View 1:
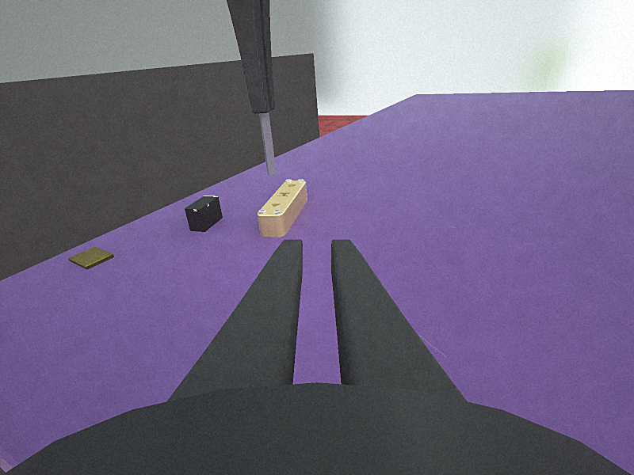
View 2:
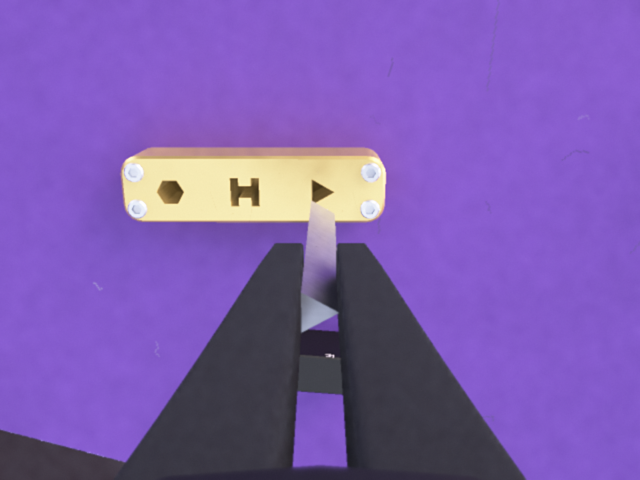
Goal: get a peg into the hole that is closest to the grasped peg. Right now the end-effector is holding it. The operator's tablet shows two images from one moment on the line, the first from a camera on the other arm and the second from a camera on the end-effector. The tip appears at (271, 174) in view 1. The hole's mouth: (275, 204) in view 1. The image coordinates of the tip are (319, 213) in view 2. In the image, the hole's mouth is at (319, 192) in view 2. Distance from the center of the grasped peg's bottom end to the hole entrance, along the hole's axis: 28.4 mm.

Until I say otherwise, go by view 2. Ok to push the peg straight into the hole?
Yes. It's lined up and straight, so slide it straight in.
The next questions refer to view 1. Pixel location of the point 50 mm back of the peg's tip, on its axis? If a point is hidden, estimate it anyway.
(263, 115)
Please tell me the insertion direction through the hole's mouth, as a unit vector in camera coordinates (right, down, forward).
[0.08, 0.89, 0.44]
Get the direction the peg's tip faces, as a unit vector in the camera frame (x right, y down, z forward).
[0.08, 0.90, 0.44]
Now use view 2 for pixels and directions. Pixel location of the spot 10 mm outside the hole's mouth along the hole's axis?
(319, 198)
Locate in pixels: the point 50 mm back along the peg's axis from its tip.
(316, 270)
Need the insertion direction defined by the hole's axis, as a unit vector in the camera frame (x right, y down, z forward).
[0.00, -0.31, 0.95]
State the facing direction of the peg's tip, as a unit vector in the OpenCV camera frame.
[0.01, -0.31, 0.95]
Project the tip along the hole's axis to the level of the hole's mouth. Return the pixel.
(319, 192)
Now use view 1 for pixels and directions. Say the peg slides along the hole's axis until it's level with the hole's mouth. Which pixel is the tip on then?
(275, 204)
